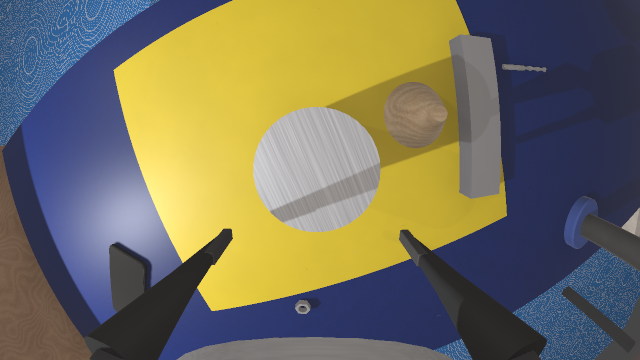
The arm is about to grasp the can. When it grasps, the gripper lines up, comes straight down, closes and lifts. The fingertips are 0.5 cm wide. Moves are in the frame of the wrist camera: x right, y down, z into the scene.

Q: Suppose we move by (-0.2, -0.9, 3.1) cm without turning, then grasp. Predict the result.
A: A finger catches its edge, and pushes it aside.

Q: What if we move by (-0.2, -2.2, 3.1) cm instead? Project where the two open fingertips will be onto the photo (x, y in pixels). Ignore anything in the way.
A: (242, 196) and (384, 197)

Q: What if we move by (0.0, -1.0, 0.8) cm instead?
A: (235, 216) and (396, 217)

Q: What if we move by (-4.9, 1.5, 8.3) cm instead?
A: (214, 229) and (321, 232)

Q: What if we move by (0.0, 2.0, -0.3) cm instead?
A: (233, 264) and (398, 265)
